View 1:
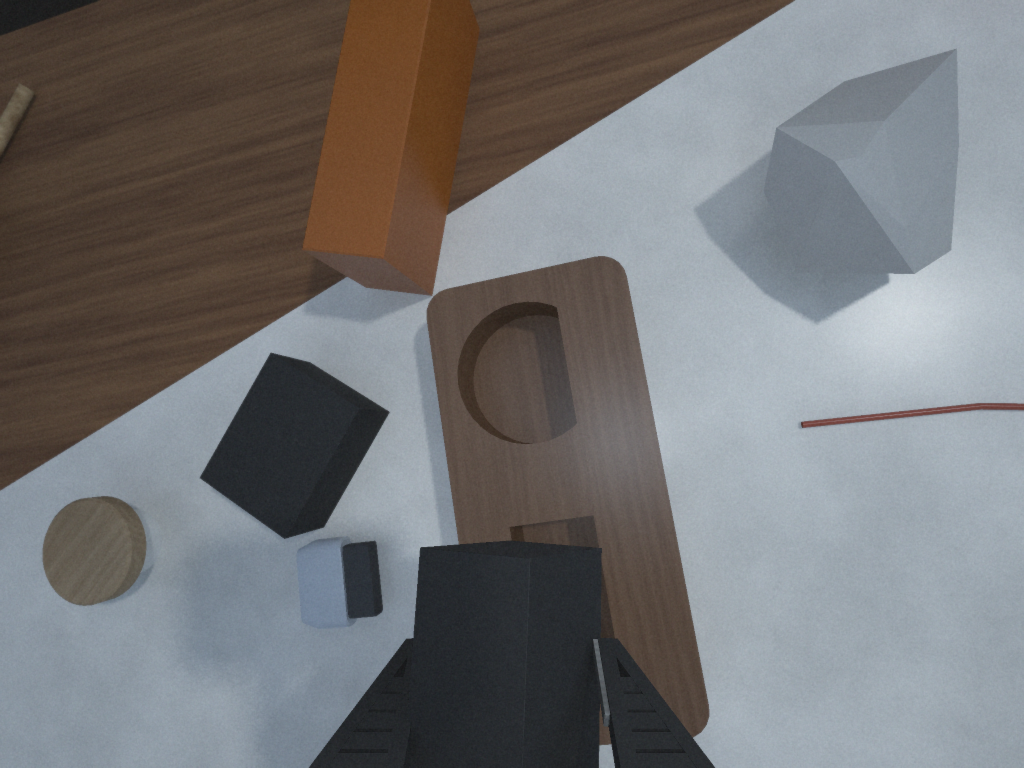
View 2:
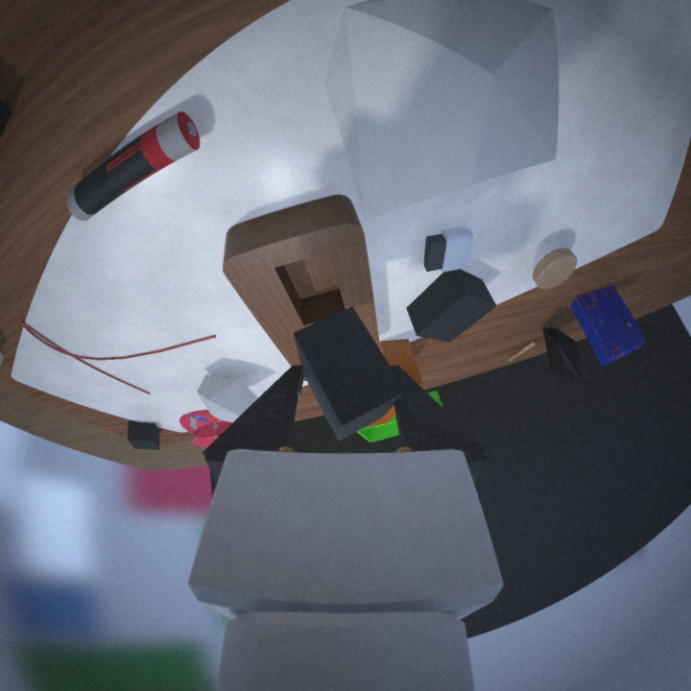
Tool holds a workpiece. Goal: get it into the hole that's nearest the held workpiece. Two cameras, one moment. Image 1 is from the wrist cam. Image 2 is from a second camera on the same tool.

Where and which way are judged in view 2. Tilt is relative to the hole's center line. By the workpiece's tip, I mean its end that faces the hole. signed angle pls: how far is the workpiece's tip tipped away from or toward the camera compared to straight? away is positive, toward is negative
-7°
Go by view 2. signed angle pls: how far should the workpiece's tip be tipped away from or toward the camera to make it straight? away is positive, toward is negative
+7°
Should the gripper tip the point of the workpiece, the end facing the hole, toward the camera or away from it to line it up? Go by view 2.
Away from it
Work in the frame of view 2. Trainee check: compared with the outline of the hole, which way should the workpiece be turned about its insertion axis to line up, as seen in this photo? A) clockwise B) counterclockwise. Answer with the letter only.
B
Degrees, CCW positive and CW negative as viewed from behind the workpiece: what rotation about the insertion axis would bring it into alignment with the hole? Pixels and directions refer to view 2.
10°
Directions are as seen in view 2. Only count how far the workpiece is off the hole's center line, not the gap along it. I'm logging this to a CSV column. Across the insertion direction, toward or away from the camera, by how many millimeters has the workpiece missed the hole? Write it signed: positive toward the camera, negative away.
1.4
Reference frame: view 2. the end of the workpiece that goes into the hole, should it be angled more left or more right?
right
